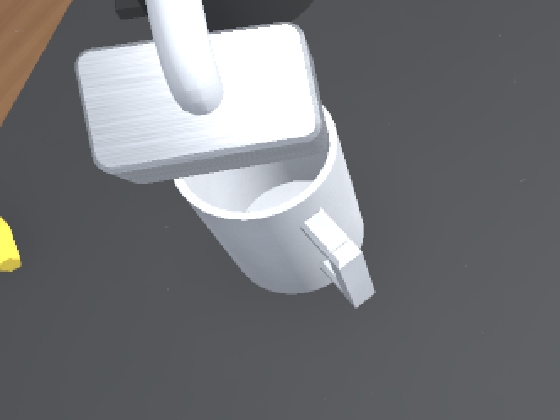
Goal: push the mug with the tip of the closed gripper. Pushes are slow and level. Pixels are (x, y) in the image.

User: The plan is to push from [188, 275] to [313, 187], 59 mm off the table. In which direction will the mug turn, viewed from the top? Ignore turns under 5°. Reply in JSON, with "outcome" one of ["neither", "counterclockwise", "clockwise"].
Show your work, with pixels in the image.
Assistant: In the image, it goes mostly right.
The center of mass is at [289, 210]. Projected to the push's height, it's at [275, 182].
The push's line passes below the center of mass.
Pushing right, below the center of mass, turns it counterclockwise.
Answer: {"outcome": "counterclockwise"}
